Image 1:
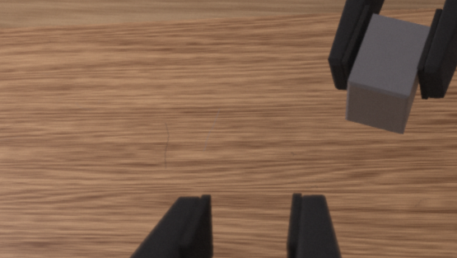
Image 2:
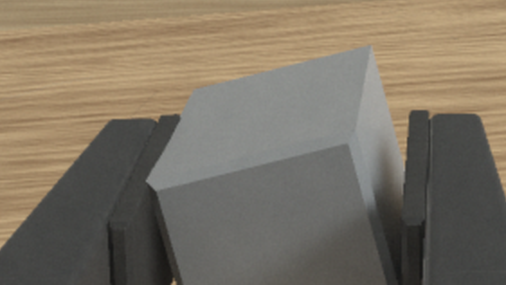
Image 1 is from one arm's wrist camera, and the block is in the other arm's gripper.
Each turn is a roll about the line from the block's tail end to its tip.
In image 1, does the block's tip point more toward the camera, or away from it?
toward
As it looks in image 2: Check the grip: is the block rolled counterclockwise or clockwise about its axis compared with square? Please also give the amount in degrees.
13 degrees counterclockwise
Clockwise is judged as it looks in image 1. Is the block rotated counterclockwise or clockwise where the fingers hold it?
clockwise
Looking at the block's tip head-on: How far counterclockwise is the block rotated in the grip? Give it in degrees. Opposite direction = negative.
-13
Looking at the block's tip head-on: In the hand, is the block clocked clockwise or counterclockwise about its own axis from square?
clockwise
